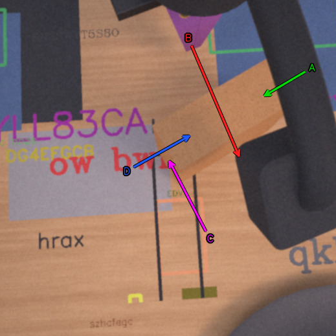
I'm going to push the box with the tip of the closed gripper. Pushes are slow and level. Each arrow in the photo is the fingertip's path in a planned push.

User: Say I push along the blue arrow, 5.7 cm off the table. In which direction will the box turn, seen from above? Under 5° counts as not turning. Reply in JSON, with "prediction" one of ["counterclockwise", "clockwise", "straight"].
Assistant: {"prediction": "straight"}

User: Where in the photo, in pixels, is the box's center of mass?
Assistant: (219, 128)

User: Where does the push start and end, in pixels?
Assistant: From (134, 166) to (188, 136)
